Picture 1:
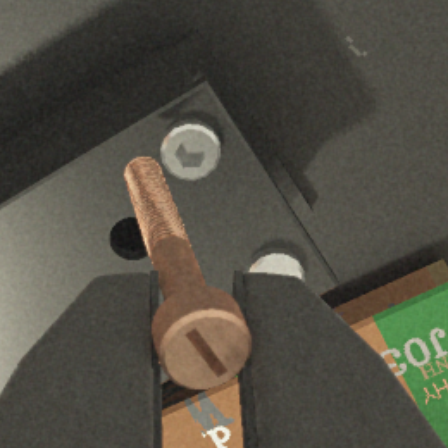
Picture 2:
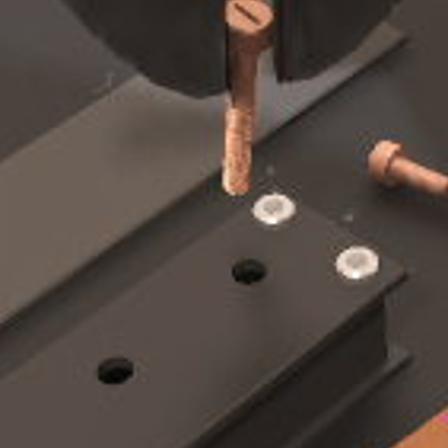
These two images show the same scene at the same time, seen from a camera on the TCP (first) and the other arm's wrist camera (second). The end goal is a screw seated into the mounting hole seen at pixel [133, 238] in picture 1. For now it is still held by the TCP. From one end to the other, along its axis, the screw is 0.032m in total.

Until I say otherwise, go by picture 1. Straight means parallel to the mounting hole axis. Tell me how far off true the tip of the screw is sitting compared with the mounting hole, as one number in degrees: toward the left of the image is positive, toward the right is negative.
8°

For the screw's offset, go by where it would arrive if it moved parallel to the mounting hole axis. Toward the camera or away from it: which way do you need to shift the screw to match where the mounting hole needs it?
Away

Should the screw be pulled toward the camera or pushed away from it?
pushed

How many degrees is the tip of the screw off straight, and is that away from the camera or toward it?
5°, toward the camera

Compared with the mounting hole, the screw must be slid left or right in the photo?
Left
